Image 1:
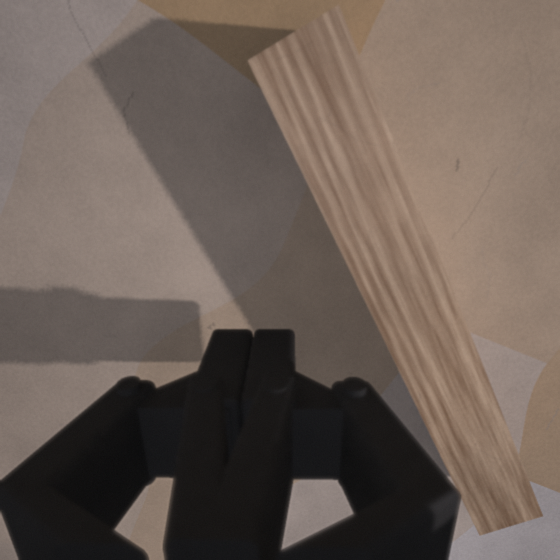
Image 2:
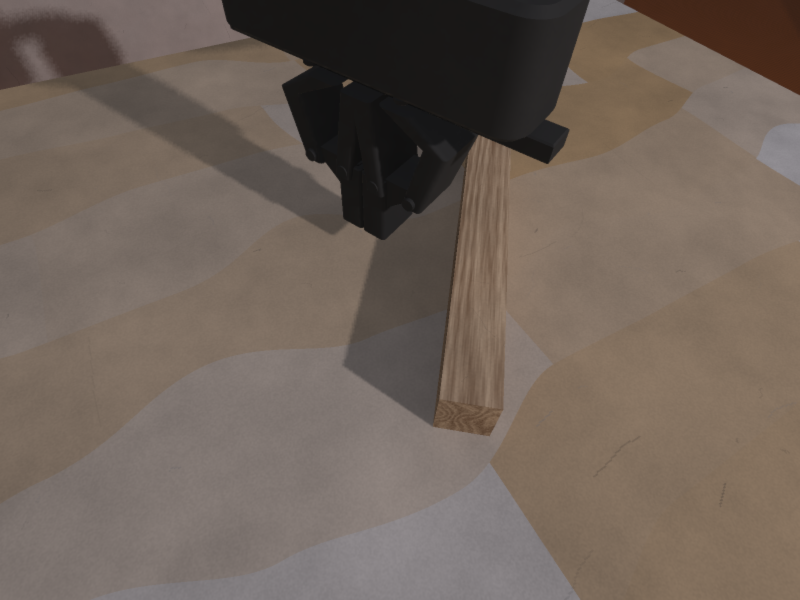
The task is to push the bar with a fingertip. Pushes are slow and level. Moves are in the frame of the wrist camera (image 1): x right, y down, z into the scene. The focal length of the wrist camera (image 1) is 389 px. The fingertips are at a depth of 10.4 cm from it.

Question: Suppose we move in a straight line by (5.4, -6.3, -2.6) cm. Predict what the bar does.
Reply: It slides, and turns clockwise by about 40° (seen from above).

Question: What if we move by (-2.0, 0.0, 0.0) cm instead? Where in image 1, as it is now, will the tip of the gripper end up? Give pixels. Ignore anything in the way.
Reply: (181, 363)
